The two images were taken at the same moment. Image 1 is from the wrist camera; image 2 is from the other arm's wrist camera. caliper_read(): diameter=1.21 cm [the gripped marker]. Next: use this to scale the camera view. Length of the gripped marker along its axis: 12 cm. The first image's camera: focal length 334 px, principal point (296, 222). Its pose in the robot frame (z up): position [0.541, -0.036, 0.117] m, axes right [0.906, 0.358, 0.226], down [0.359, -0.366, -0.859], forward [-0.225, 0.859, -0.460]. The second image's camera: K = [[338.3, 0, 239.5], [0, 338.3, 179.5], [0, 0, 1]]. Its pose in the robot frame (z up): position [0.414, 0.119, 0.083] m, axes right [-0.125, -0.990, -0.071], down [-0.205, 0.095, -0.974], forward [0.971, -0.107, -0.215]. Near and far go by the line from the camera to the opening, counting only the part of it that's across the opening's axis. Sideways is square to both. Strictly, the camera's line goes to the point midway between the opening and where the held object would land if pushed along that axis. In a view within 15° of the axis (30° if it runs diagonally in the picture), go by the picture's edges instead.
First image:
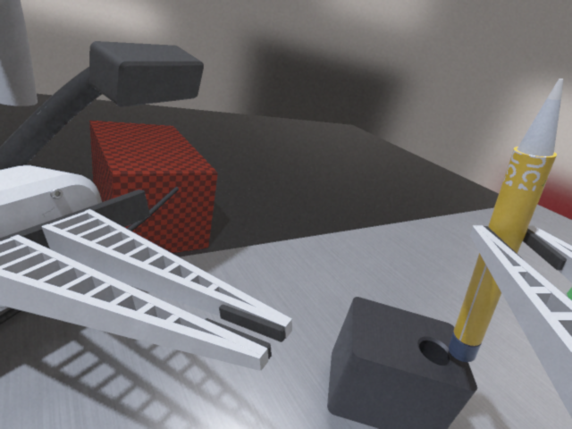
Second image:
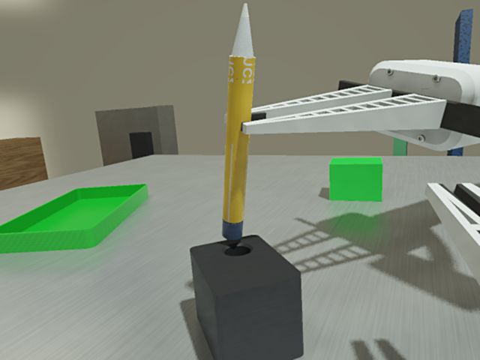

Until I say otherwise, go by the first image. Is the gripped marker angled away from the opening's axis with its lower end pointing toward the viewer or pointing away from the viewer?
away

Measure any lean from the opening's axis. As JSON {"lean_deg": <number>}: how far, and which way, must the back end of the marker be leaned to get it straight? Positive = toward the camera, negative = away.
{"lean_deg": -9.7}

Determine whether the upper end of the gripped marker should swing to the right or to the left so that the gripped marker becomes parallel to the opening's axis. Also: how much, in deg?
right, 8.6°
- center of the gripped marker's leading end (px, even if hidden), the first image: (461, 352)
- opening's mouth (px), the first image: (435, 350)
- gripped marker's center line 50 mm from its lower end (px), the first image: (492, 267)
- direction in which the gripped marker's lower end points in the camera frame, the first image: [0.00, 0.87, 0.49]
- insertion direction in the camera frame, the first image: [-0.23, 0.86, 0.46]
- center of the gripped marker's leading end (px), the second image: (232, 235)
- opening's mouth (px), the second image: (237, 249)
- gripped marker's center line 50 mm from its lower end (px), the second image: (236, 153)
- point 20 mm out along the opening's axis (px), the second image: (234, 214)
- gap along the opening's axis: 4.0 mm
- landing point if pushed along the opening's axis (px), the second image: (232, 242)
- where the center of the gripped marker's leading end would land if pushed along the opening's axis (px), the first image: (457, 358)

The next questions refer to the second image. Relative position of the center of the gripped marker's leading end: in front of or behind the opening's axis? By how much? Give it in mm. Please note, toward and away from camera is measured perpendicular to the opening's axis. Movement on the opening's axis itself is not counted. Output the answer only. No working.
behind, 10.6 mm

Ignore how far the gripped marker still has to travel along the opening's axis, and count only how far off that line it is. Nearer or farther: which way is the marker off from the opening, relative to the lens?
Farther
